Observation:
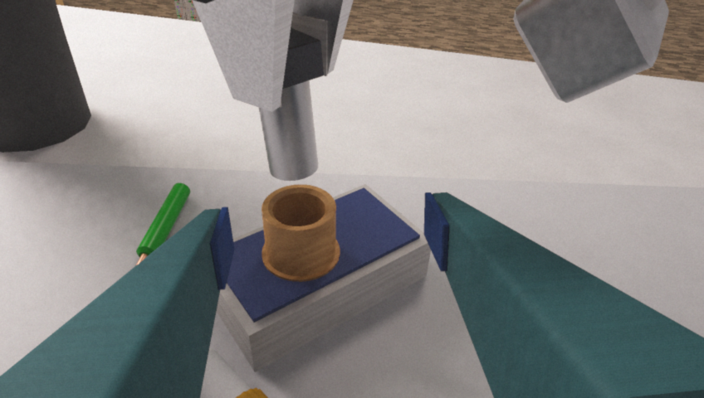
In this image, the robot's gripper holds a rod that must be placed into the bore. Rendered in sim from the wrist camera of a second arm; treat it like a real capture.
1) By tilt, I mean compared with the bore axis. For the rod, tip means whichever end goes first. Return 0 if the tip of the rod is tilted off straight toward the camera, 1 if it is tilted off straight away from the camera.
0

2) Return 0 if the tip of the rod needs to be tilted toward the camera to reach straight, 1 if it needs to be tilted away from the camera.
1

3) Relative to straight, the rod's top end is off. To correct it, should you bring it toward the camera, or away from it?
toward

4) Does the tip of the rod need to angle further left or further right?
Further left

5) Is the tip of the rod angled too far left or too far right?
Too far right

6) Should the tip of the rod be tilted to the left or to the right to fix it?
The tip should be tilted to the left.

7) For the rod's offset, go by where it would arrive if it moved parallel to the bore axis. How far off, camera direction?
10.7 mm too far from the camera.

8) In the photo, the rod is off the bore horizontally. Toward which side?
The left side

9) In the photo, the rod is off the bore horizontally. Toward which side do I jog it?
The right side
